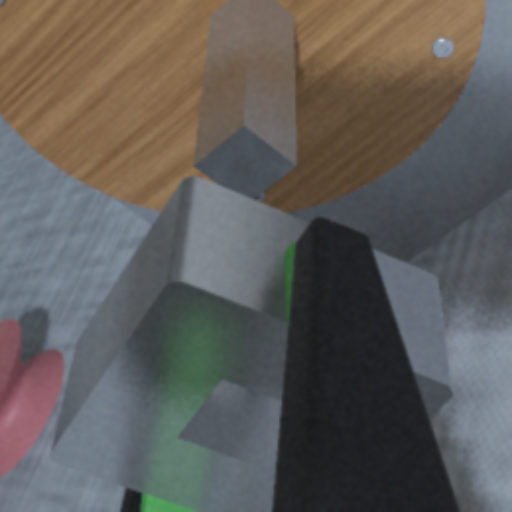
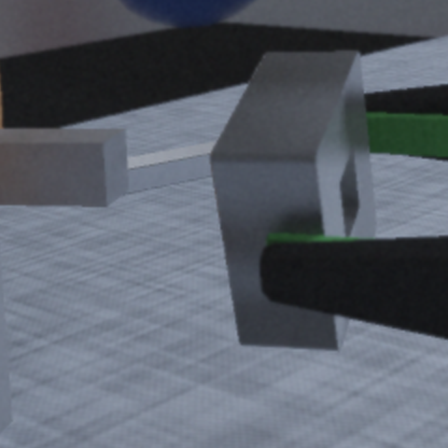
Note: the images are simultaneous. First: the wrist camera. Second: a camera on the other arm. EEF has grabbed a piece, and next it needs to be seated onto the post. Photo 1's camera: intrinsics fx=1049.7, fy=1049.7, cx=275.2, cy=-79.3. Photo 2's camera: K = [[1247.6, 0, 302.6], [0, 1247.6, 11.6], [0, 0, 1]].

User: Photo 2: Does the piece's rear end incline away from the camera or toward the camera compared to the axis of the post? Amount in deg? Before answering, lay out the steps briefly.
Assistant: Leading end at [253, 193]
10 mm back along its center line: [308, 194]
If it were straight, that would be at [308, 193]
The difference has a component of 0.4 px toward the camera
At about 1.14 px/mm, that's 0.4 / 1.14 = 0.4 mm
Its rear end leans asin(0.4 / 10) = 2° that way, so its leading end points away from the camera
Answer: toward, 2 deg
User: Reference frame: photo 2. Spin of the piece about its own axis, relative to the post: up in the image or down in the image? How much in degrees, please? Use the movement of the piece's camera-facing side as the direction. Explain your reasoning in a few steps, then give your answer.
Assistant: Across its leading end, its midline runs from [239, 96] to [266, 282]
Matched to the post, that would run from [248, 86] to [258, 297]
So it's rolled about 17° down in the image
Answer: down, 17 deg
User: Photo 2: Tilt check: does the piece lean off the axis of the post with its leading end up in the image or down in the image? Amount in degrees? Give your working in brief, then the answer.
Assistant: Leading end at [253, 193]
10 mm back along its center line: [308, 194]
If it were straight, that would be at [308, 193]
The difference has a component of 0.6 px down in the image
At about 5.71 px/mm, that's 0.6 / 5.71 = 0.1 mm
Its rear end leans asin(0.1 / 10) = 1° that way, so its leading end points up in the image
Answer: up, 1 deg
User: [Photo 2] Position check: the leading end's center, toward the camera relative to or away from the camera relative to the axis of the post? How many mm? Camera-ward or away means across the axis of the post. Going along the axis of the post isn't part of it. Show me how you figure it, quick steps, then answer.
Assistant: Photo 2: leading end at [253, 193], post at [116, 167]
Photo 1: leading end at [252, 312], post at [244, 166]
Let g be the gap along the axis, d the offset away from photo 2's camera, and s the offset downward in photo 2
s ≈ 4.4 mm
In photo 2 it looks 24.4 mm out along the axis: 0.94 g + 0.35 d = 24.4
In photo 1 it looks 2.0 mm across the axis (right is positive): 0.84 d + 0.55 s = 2.0
Solving: g = 26.1 mm, d = -0.5 mm
Answer: toward, 0.5 mm
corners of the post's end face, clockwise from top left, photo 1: [193, 166], [243, 125], [296, 166], [246, 205]
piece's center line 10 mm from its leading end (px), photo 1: [248, 374]
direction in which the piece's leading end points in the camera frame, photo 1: [0.03, -0.49, 0.87]
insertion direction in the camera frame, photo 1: [0.01, -0.46, 0.89]
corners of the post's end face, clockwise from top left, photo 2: [103, 143], [125, 128], [129, 189], [107, 207]
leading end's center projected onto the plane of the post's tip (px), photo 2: [114, 191]
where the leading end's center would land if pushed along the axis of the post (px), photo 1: [256, 185]
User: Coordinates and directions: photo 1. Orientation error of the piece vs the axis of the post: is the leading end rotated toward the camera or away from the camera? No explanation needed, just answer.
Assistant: toward
